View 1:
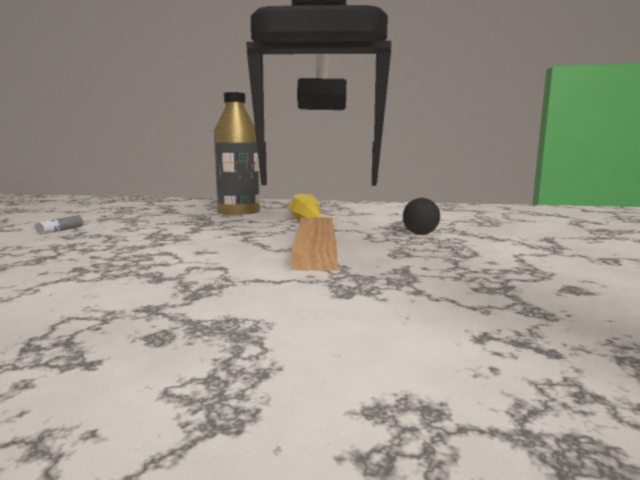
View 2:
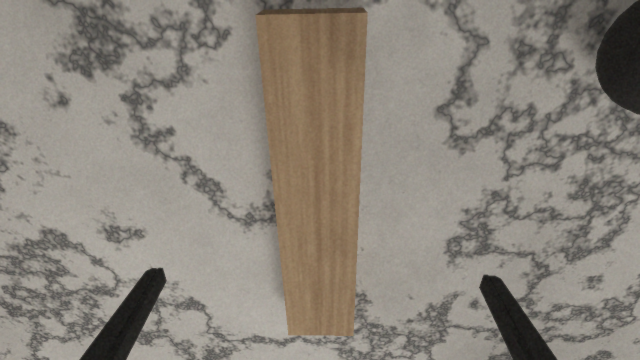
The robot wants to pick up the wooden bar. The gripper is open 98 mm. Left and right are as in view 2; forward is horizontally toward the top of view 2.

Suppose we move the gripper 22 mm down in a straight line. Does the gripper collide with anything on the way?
No
